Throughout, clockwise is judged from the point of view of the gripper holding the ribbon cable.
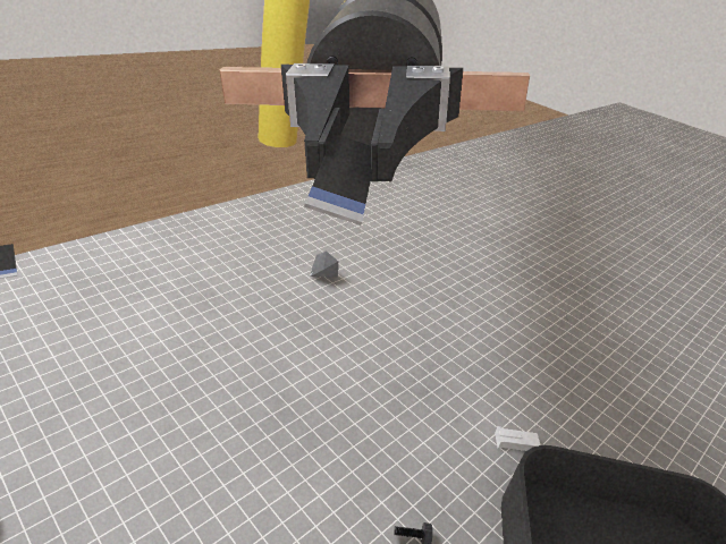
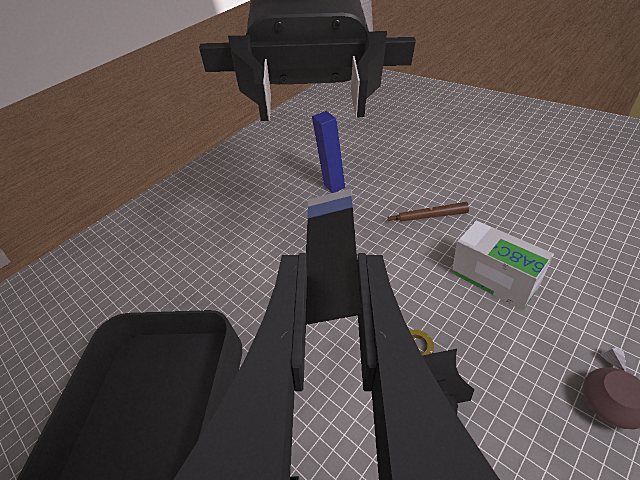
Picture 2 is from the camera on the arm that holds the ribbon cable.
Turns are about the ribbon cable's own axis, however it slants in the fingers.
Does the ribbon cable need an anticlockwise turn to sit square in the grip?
No
